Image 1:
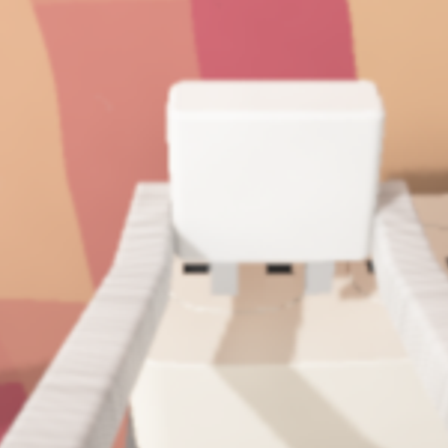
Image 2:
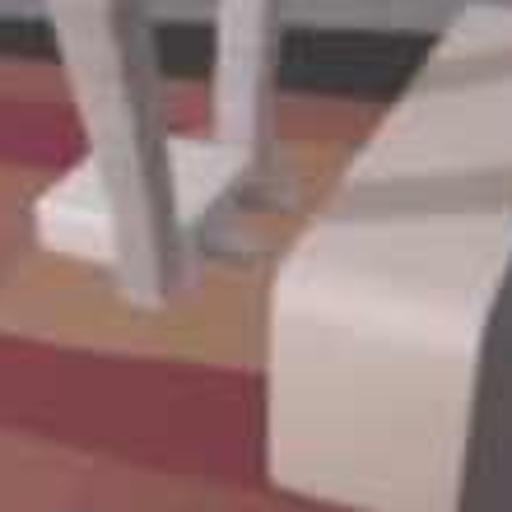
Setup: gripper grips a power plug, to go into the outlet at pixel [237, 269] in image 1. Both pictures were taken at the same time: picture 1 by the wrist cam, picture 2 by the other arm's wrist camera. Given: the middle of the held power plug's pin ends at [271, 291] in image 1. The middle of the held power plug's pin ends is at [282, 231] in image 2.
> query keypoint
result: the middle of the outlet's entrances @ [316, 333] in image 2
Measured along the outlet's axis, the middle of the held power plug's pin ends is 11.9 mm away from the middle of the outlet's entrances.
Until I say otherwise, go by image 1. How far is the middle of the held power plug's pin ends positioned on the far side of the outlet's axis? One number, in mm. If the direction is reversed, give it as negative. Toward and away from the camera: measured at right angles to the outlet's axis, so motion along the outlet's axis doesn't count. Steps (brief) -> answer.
Image 1: tip at [271, 291], outlet at [237, 269]
Image 2: tip at [282, 231], outlet at [316, 333]
Let g be the gap along the axis, d the offset away from image 1's camera, and s the offset to the right in image 1
s ≈ 8.4 mm
In image 1 it looks -5.4 mm out along the axis: 0.74 g + 0.68 d - 0.02 s = -5.4
In image 2 it looks 13.5 mm out along the axis: 0.96 g - 0.18 d - 0.2 s = 13.5
Solving: g = 11.9 mm, d = -20.7 mm
Answer: -20.7

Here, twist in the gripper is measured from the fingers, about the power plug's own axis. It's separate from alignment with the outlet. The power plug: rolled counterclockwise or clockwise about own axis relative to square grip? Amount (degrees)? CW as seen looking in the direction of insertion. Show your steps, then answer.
Across its tip, its midline runs from [211, 291] to [330, 290]
Square in the fingers, that would run from [211, 291] to [330, 290]
So it's rolled about 0°
Answer: 0°

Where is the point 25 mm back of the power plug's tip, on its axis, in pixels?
[273, 210]

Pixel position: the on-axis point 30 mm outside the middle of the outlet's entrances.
[237, 179]

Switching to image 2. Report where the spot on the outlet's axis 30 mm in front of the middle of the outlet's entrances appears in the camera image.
[201, 304]

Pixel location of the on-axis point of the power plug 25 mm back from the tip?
[186, 209]

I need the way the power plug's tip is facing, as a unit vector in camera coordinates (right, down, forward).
[0.92, 0.20, -0.33]

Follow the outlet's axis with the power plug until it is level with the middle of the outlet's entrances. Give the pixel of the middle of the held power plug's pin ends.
[330, 242]

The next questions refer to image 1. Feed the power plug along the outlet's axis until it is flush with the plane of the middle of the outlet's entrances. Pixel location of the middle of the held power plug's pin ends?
[270, 325]
